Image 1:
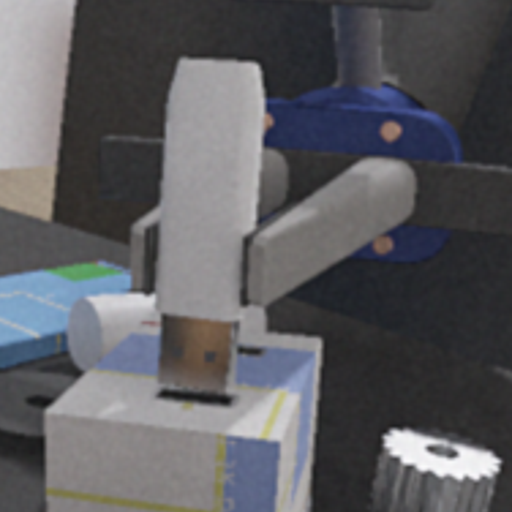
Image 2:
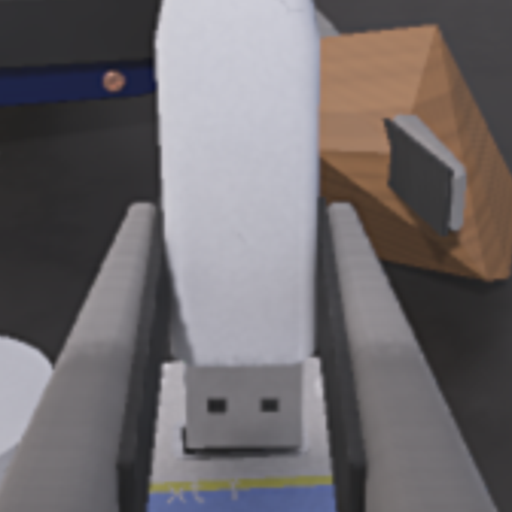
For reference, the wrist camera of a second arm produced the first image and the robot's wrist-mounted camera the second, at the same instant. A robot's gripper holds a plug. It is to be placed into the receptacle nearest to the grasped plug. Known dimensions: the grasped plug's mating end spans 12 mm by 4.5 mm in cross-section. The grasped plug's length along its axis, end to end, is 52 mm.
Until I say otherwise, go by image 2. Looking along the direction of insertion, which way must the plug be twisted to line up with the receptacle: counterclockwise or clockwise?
counterclockwise
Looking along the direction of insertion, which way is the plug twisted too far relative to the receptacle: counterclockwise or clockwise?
clockwise
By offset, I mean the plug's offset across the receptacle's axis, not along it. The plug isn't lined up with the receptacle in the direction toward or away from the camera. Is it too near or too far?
Too near
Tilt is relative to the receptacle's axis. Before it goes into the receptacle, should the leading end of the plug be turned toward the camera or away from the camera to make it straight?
toward
